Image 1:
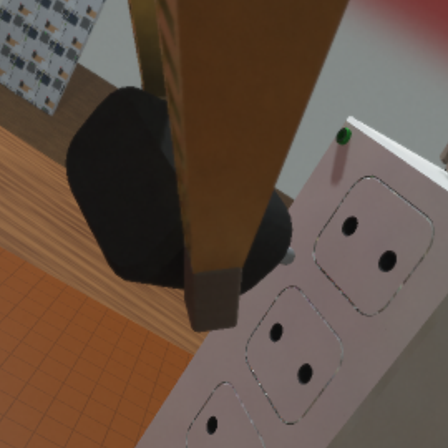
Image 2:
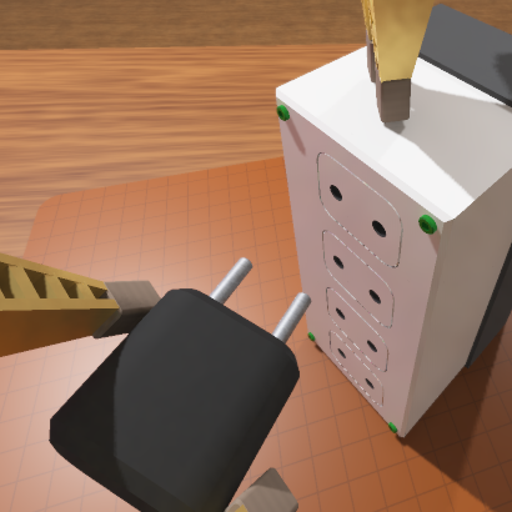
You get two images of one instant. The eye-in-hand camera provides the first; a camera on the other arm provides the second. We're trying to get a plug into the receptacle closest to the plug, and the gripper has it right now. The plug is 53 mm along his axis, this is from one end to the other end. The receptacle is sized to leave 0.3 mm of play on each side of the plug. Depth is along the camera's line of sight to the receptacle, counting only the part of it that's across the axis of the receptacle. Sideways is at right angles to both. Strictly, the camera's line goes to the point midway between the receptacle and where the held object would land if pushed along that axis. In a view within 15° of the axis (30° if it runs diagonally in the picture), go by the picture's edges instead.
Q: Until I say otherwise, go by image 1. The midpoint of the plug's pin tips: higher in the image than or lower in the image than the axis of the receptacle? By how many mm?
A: lower, 6.3 mm
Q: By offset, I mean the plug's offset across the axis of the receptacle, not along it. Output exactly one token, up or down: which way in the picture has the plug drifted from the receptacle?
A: down
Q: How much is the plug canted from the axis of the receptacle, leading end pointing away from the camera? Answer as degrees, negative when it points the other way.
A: 22
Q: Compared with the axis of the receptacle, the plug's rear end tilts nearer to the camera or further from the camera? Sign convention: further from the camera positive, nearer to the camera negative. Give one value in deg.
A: -22
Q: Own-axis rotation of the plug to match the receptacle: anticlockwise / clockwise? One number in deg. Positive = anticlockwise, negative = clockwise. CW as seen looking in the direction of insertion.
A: 14
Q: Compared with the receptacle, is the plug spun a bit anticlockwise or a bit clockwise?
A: clockwise
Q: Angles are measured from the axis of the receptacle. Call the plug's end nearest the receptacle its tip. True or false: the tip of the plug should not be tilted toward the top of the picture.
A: True
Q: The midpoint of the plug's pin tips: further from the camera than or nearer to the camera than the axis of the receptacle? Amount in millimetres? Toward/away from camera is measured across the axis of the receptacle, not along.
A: further, 3.2 mm
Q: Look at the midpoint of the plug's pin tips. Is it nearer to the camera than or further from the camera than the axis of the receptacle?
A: further
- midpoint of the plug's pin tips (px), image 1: x=268, y=227
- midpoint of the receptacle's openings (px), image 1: x=367, y=243
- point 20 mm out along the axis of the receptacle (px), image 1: x=313, y=218
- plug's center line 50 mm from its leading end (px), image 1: x=130, y=182
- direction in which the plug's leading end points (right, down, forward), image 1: [0.62, 0.10, 0.78]
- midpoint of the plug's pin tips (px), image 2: x=276, y=279
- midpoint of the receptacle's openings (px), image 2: x=356, y=210
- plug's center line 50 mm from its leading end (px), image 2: x=133, y=476
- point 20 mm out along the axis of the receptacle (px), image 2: x=303, y=248
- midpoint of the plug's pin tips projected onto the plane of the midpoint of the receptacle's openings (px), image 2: x=353, y=221
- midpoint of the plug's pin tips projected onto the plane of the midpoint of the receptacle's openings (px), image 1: x=349, y=261
